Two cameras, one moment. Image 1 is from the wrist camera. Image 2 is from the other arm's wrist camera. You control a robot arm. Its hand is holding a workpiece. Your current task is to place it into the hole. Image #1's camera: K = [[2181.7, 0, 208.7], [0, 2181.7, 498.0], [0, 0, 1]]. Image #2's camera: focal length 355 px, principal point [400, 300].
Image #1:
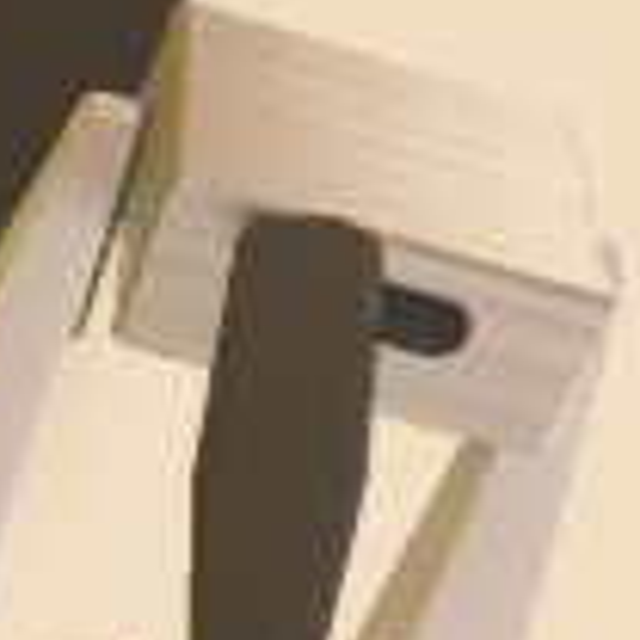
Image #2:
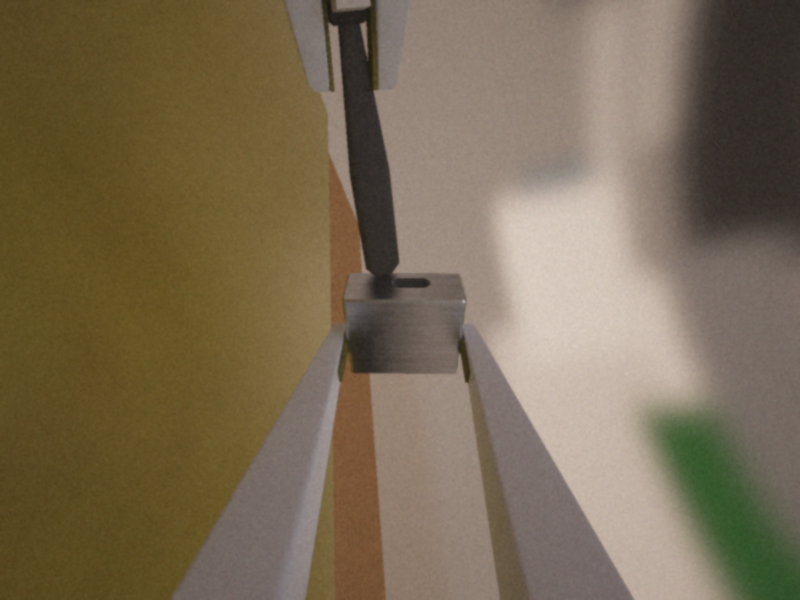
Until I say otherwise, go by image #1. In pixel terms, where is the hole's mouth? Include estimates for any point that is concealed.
[397, 316]
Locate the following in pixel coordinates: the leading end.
[311, 232]
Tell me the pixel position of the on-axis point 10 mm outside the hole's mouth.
[402, 371]
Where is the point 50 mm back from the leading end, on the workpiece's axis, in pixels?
[272, 528]
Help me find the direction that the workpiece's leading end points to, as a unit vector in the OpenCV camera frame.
[0.10, -0.59, 0.80]
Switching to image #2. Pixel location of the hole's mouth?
[411, 282]
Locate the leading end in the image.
[383, 272]
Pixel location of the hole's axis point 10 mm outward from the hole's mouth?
[411, 262]
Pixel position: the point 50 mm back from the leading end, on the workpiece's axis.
[366, 151]
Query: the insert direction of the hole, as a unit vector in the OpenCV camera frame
[0.00, 0.81, 0.59]
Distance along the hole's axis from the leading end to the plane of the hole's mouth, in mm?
0.5 mm
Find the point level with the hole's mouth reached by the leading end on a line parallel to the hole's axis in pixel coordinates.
[383, 273]
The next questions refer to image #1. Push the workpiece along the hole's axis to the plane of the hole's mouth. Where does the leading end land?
[311, 229]
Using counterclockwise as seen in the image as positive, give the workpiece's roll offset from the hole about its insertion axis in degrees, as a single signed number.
17
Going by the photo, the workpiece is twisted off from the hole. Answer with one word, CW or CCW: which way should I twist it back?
CW
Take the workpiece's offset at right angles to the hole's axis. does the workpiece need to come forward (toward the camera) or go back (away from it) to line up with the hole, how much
back, 11.2 mm
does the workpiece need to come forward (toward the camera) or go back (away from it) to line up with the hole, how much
back, 11.2 mm
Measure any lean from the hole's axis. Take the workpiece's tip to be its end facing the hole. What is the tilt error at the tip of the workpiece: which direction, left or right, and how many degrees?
Right, 5°
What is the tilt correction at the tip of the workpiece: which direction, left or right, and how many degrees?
Left, 5°
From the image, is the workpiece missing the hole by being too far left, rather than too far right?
Yes
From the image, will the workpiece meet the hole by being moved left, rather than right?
No
